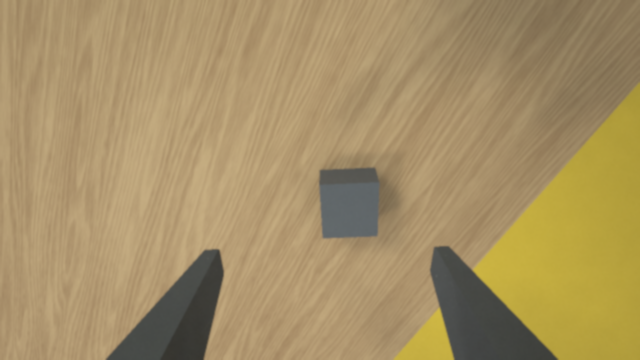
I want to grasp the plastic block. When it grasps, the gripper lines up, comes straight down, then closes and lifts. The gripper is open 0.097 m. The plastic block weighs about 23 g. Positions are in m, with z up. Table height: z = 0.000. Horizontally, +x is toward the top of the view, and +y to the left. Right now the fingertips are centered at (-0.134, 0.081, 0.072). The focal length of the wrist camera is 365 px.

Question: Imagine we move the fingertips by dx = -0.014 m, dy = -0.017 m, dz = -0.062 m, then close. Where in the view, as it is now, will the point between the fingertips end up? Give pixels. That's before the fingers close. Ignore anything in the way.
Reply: (352, 208)

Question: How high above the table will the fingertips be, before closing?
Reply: 0.010 m

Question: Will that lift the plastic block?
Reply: Yes
